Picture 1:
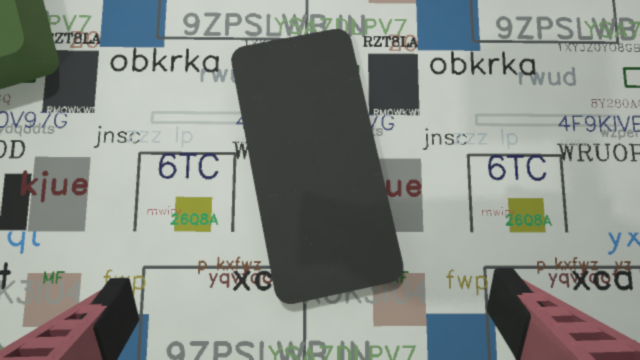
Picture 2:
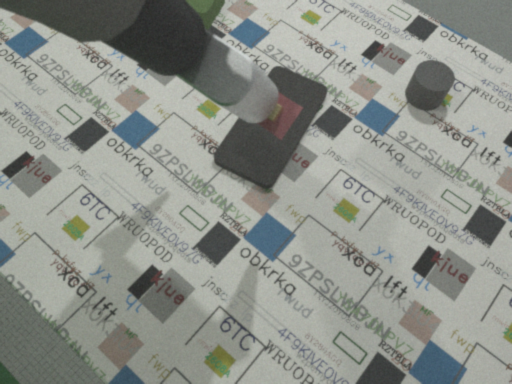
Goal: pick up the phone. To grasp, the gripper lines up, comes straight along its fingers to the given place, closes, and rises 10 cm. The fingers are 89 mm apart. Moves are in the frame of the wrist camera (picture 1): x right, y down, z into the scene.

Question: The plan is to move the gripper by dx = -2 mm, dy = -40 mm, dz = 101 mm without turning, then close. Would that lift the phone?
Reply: No

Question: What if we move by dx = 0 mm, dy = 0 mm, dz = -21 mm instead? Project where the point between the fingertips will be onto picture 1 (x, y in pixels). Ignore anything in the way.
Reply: (312, 326)

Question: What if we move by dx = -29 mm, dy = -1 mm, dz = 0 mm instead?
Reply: (200, 288)

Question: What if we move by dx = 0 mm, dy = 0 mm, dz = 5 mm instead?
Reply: (314, 288)

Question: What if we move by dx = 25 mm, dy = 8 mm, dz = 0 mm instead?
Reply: (415, 325)

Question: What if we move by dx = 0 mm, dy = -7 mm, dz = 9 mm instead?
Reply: (314, 258)

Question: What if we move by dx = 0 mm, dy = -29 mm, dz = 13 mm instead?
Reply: (313, 178)

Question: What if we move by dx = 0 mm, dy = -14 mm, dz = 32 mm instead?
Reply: (315, 224)
